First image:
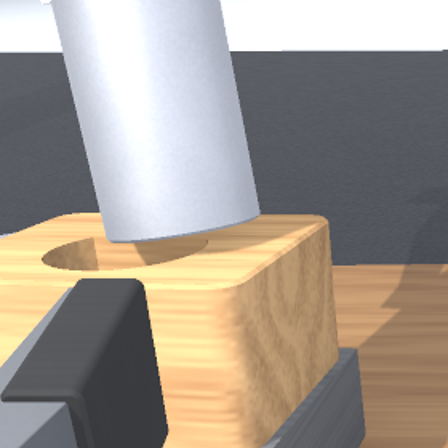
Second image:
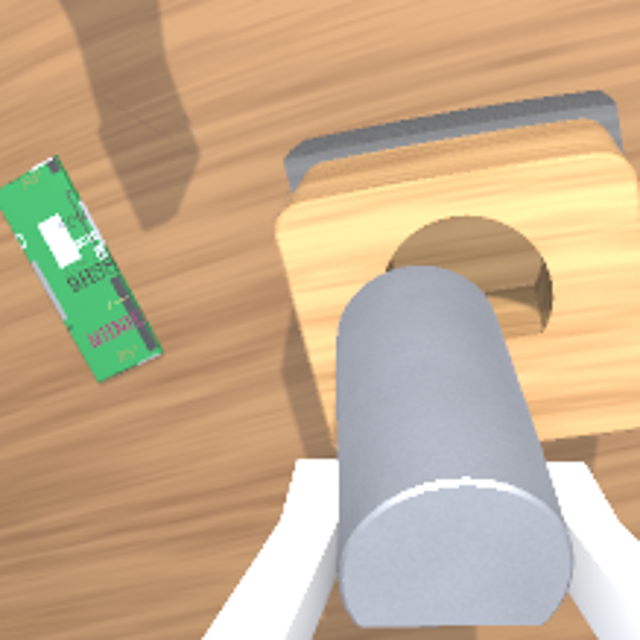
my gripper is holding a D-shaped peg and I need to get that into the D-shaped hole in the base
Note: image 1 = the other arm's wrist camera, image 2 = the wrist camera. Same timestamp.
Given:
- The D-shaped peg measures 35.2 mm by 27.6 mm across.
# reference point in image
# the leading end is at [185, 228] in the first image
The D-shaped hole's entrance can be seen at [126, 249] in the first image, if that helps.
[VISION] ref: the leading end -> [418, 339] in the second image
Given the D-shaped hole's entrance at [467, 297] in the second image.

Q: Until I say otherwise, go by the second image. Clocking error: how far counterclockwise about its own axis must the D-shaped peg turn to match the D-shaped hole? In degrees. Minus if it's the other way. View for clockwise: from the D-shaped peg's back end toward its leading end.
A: 14
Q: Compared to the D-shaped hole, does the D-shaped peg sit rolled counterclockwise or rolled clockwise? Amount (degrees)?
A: clockwise, 14°
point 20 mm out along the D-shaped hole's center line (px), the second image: [467, 335]
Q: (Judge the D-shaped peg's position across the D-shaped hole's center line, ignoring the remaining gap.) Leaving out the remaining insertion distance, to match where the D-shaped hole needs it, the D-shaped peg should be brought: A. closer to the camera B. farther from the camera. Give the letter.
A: A
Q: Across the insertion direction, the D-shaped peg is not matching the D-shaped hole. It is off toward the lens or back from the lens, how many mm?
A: Back from the lens, 9.2 mm.
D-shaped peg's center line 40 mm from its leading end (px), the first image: [146, 46]
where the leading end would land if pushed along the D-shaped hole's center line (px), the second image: [418, 333]
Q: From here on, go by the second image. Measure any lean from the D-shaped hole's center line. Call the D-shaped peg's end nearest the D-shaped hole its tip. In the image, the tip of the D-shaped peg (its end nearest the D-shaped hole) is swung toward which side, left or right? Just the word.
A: left
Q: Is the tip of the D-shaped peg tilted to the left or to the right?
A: The tip is tilted to the left.
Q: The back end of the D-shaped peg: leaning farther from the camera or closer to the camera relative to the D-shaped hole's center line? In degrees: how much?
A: farther, 2°
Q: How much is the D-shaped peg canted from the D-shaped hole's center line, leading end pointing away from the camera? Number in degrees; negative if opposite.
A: -2
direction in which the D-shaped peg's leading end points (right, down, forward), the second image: [0.00, -0.60, 0.80]
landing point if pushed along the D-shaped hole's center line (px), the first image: [187, 242]
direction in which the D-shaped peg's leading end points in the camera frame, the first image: [0.14, 0.95, 0.29]
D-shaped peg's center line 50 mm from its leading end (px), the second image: [440, 470]
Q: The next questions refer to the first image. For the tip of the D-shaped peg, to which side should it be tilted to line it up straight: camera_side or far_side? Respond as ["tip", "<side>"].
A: ["tip", "far_side"]
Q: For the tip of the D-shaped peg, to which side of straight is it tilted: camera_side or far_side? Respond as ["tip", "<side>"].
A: ["tip", "camera_side"]
